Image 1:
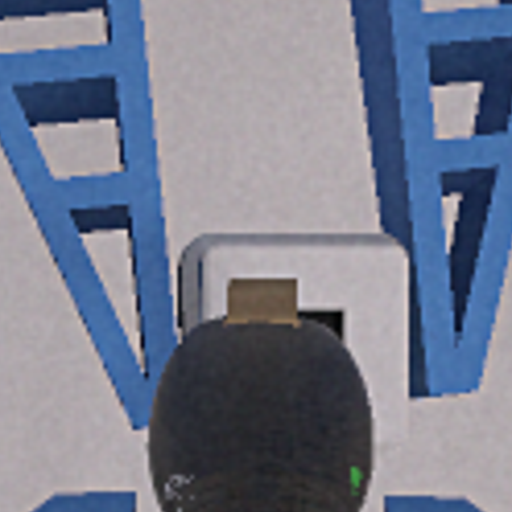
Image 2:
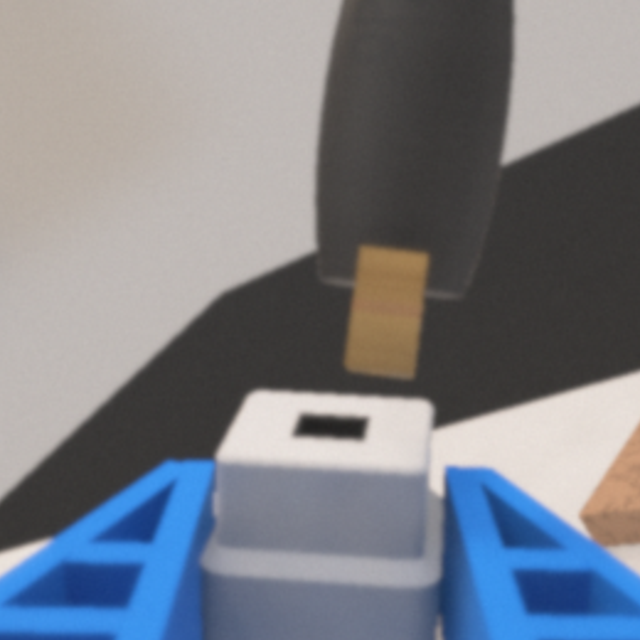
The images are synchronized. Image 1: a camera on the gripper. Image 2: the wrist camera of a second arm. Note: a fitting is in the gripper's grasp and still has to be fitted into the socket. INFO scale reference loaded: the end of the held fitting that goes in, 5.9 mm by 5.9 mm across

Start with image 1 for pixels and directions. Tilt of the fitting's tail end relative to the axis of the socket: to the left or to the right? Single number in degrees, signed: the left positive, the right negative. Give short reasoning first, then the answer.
Tip at [262, 308]
30 mm back along its center line: [260, 454]
If it were straight, that would be at [294, 307]
The difference has a component of 31.2 px to the left
At about 13.88 px/mm, that's 31.2 / 13.88 = 2.2 mm
Its tail end leans asin(2.2 / 30) = 4° that way, so its tip points to the right
Answer: 4
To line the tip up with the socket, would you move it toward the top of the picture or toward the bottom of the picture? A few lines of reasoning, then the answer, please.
Tip at [262, 308], socket at [306, 346]
Gap along the axis ≈ 6.6 mm
Pushed straight in, it lands at [256, 309]
Its miss has a component of 37.3 px toward the top of the picture
Scale that way ≈ 11.02 px/mm
Offset = 37.3 / 11.02 = 3.4 mm
Answer: down
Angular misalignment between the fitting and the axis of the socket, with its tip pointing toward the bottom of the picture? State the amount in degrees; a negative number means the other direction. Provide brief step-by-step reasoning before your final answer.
Tip at [262, 308]
30 mm back along its center line: [260, 454]
If it were straight, that would be at [294, 307]
The difference has a component of 148.1 px toward the bottom of the picture
At about 13.82 px/mm, that's 148.1 / 13.82 = 10.7 mm
Its tail end leans asin(10.7 / 30) = 21° that way, so its tip points toward the top of the picture
Answer: -21
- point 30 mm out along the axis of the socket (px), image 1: [346, 352]
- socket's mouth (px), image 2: [331, 426]
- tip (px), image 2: [379, 372]
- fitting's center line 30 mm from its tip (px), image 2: [423, 43]
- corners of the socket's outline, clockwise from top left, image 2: [302, 413], [368, 416], [362, 440], [293, 436]
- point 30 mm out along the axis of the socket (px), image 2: [339, 99]
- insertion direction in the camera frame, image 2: [-0.02, 0.96, 0.29]
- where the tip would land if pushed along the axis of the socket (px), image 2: [377, 442]
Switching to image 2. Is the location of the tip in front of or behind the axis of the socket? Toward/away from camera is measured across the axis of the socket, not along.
in front
